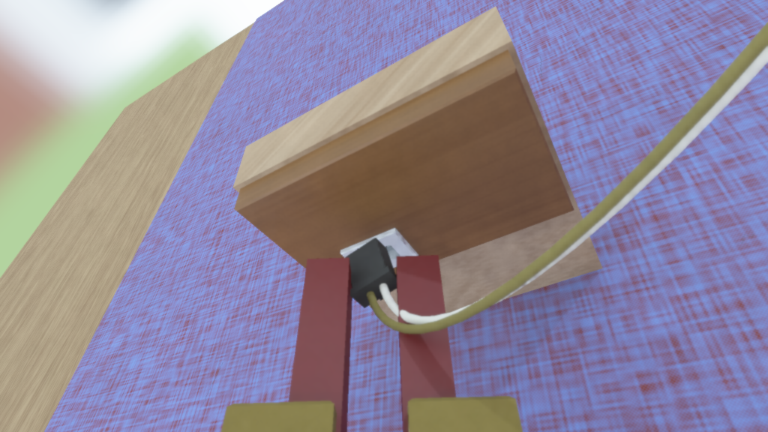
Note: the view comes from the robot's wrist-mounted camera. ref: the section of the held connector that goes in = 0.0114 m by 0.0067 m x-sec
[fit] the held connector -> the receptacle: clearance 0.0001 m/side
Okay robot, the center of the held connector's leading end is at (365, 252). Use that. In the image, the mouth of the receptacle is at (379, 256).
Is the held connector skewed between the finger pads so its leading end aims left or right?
Left
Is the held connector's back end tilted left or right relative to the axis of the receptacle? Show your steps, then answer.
Leading end at (365, 252)
10 mm back along its center line: (372, 276)
If it were straight, that would be at (365, 280)
The difference has a component of 7.3 px right
At about 3.57 px/mm, that's 7.3 / 3.57 = 2.0 mm
Its back end leans asin(2.0 / 10) = 12° that way, so its leading end points left
Answer: Right
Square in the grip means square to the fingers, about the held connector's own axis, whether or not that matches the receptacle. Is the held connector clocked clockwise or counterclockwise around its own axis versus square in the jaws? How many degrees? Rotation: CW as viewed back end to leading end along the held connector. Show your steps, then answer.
Across its leading end, its midline runs from (350, 262) to (381, 242)
Square in the fingers, that would run from (346, 256) to (384, 249)
So it's rolled about 31° counterclockwise
Answer: Counterclockwise, 31°
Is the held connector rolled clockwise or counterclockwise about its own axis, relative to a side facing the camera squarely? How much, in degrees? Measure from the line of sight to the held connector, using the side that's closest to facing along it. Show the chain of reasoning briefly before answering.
Across its leading end, its midline runs from (350, 262) to (381, 242)
Square to the camera, that would run from (347, 258) to (384, 247)
So it's rolled about 22° counterclockwise
Answer: Counterclockwise, 22°
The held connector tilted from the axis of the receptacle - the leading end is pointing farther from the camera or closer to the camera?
Farther
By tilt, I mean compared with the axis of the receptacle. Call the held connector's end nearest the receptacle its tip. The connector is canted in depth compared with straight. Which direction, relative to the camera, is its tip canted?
Away from the camera
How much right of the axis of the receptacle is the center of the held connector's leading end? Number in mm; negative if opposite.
-4.3
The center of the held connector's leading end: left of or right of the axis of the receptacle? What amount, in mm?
Left, 4.3 mm
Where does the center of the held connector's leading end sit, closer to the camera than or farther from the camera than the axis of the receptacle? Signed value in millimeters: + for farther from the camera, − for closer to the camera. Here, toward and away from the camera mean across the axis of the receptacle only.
-9.1
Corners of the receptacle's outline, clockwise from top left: (358, 256), (390, 244), (401, 256), (370, 268)
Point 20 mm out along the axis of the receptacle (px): (380, 310)
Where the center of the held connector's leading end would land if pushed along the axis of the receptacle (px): (366, 237)
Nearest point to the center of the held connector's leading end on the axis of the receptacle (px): (380, 271)
